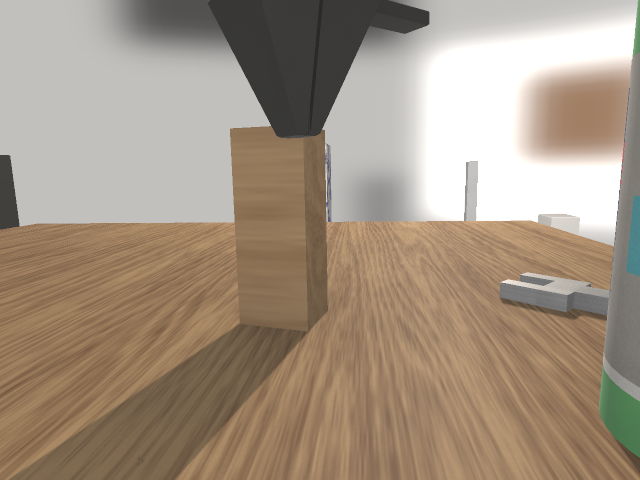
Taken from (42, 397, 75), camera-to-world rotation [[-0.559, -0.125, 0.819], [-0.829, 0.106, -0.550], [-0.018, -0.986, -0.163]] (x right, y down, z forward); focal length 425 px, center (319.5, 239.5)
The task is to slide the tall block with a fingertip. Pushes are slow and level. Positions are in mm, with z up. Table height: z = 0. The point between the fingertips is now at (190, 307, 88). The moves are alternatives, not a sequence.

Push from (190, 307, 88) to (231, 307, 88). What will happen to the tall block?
It starts to tip over.

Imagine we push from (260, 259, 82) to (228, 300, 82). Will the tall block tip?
Yes
